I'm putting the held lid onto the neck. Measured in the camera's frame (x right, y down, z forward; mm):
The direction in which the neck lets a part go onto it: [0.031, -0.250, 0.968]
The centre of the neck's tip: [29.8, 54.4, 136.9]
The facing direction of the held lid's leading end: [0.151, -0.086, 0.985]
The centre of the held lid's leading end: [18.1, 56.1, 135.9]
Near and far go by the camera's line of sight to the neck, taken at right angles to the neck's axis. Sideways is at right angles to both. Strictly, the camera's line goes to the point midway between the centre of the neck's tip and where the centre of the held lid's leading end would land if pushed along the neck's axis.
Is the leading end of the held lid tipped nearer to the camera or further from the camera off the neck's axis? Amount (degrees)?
11° further

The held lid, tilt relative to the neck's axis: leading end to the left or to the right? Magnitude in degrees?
5° right

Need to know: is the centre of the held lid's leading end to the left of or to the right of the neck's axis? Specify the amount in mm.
12 mm left
